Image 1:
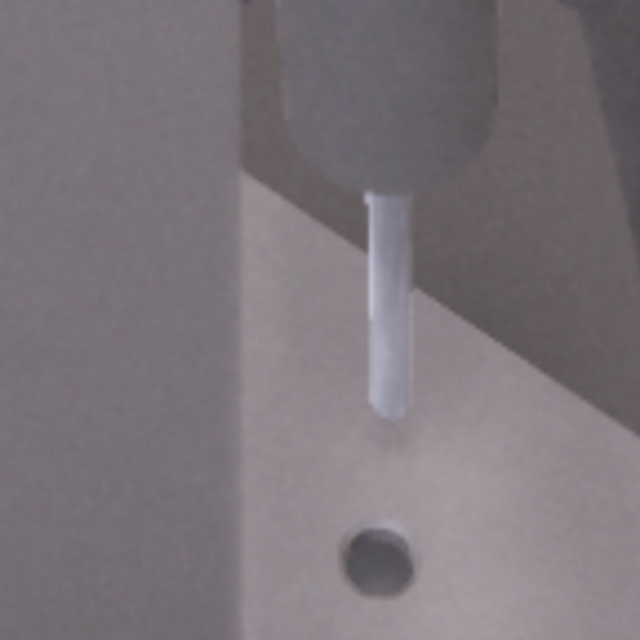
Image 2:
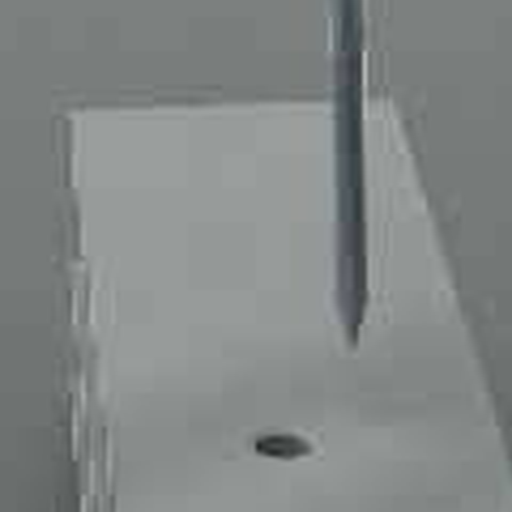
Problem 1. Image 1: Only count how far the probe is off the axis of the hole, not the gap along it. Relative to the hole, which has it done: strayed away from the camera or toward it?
away
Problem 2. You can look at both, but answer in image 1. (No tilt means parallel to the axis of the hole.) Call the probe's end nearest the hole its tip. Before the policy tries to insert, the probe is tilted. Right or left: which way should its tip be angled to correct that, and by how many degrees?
Left, 2.1 degrees
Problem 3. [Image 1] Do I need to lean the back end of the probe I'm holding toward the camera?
No.
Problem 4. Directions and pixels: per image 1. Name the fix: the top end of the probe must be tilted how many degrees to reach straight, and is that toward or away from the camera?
1.6 degrees away from the camera
